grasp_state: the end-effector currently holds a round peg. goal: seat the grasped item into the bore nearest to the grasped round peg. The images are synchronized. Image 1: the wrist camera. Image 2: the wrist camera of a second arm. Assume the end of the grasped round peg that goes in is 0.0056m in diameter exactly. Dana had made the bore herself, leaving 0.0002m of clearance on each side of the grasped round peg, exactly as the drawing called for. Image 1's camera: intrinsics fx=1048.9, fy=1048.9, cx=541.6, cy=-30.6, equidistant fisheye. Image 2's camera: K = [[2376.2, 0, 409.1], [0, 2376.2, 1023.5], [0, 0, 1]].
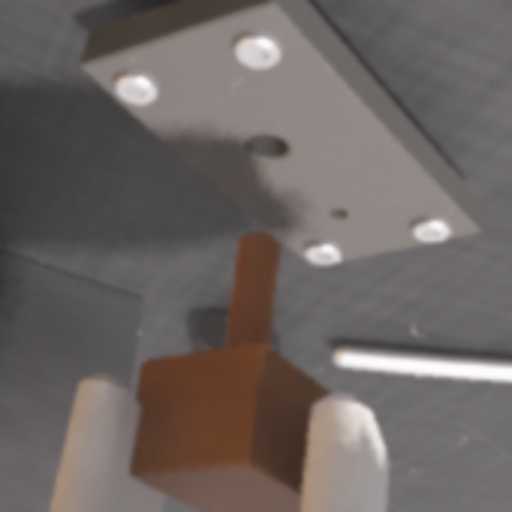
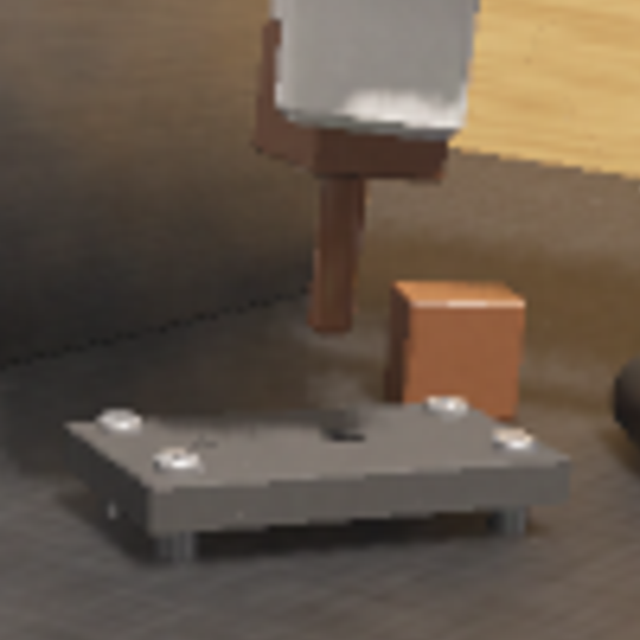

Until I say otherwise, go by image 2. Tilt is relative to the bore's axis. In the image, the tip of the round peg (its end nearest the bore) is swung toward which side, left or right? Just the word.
left
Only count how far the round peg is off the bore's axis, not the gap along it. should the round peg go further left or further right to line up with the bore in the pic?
further right
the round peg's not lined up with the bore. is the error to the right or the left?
to the left
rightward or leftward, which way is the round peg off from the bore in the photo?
leftward
